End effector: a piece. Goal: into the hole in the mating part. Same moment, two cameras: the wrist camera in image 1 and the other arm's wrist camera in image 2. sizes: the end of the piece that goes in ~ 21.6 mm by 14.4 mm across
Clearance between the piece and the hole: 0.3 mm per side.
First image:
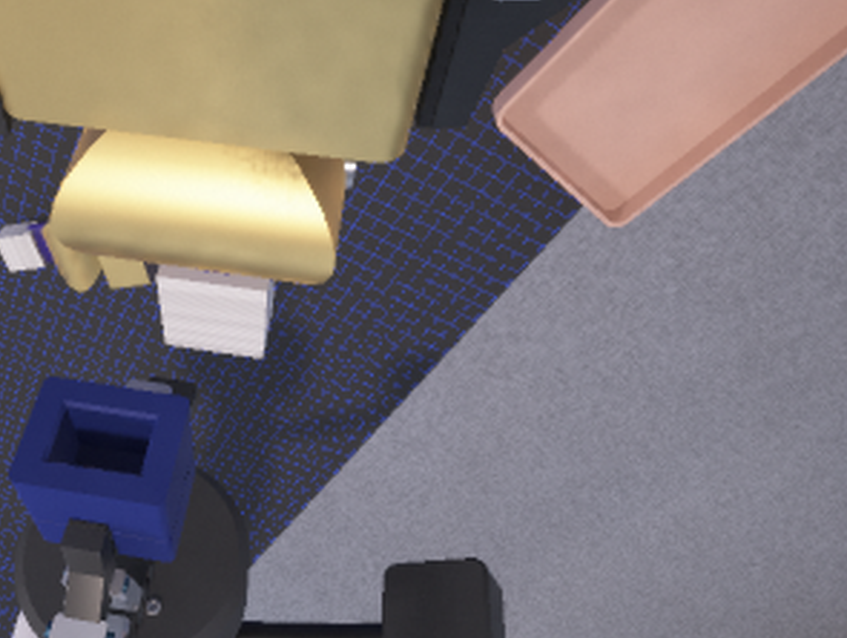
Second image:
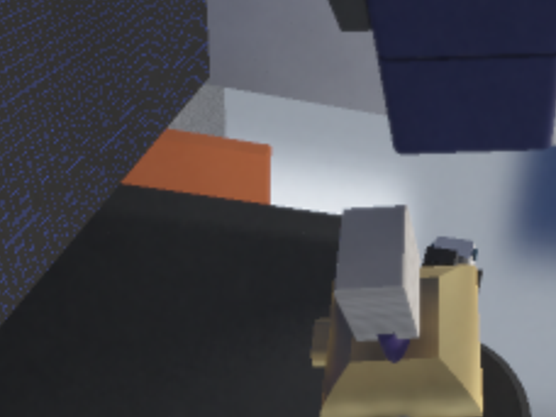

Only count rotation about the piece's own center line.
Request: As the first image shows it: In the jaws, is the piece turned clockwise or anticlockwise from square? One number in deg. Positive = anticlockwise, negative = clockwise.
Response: -12
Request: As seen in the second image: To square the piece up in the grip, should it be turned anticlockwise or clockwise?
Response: clockwise
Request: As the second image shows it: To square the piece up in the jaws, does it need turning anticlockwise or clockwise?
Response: clockwise
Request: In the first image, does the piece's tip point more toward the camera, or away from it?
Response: away
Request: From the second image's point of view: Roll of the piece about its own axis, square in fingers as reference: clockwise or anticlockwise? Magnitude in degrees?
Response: anticlockwise, 12 degrees
